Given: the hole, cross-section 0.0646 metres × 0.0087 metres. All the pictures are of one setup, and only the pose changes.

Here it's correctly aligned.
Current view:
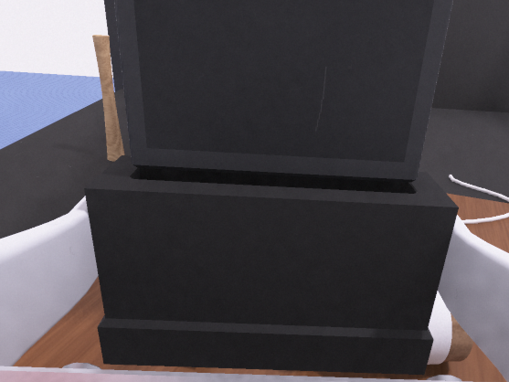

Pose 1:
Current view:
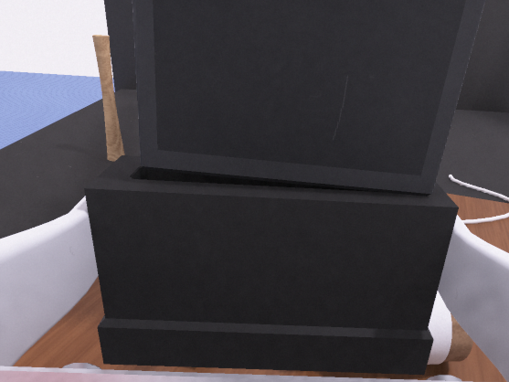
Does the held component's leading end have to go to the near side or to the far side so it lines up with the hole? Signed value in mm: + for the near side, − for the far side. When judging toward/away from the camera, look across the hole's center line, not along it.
-3.2

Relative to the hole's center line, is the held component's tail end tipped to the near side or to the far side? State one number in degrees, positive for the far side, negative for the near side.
0

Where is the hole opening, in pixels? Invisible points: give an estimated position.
(275, 179)

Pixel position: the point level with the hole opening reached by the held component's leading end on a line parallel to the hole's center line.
(288, 184)

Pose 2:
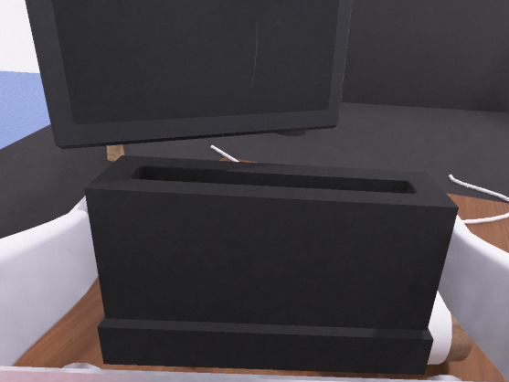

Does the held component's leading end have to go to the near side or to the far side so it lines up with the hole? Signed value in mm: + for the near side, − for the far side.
4.8

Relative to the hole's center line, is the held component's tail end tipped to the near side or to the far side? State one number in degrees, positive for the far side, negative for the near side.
-2

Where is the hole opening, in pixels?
(275, 179)

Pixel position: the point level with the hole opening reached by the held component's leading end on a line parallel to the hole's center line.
(213, 170)

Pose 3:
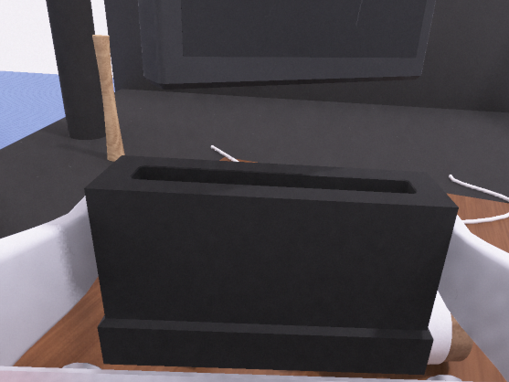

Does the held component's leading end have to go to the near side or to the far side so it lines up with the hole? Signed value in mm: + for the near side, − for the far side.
-3.5

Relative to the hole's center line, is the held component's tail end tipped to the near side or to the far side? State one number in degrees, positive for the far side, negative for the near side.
0

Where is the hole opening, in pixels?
(275, 179)

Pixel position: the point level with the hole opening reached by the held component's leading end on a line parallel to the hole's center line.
(299, 186)

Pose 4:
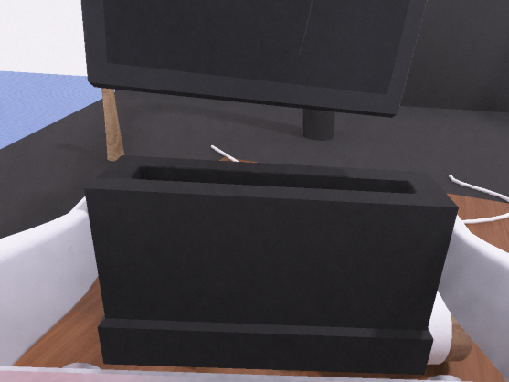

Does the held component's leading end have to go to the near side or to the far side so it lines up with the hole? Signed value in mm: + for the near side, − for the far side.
-0.2

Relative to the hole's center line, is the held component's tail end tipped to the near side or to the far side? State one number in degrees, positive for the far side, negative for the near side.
-3

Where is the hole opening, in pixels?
(275, 179)

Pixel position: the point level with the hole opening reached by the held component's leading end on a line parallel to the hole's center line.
(250, 178)

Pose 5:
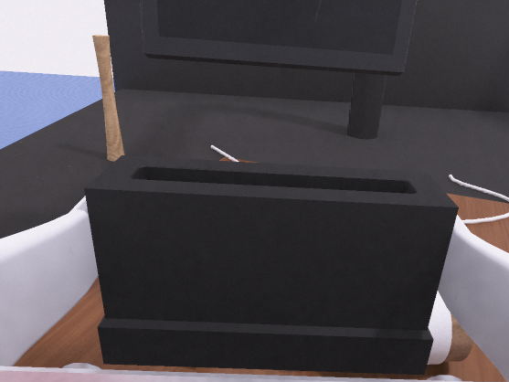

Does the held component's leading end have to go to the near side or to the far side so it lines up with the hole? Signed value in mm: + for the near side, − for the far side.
19.8

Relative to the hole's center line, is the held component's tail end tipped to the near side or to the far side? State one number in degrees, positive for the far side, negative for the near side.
0

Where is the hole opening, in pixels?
(275, 179)

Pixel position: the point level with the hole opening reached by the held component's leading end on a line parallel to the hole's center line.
(273, 153)

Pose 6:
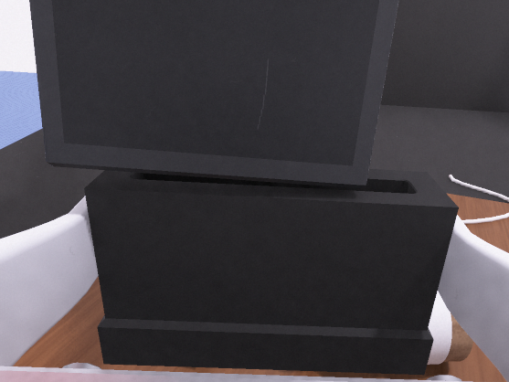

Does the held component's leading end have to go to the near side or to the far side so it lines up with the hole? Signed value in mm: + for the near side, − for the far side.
-7.6

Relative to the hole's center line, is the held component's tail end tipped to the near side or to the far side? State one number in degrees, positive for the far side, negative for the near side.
5

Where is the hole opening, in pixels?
(275, 179)

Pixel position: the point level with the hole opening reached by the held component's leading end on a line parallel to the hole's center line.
(215, 190)

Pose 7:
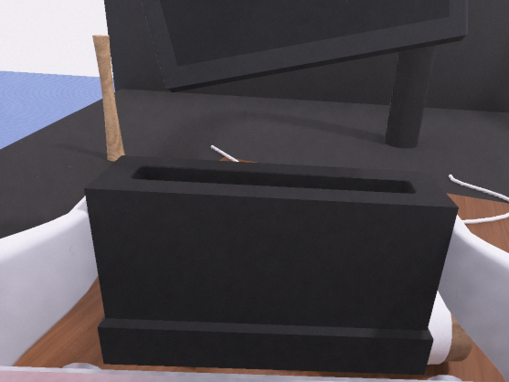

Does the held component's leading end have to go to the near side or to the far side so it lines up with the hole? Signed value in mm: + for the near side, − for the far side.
4.5

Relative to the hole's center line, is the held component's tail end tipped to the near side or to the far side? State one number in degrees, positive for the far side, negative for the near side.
0

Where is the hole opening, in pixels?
(275, 179)

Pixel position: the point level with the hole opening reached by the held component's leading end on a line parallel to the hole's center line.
(304, 174)
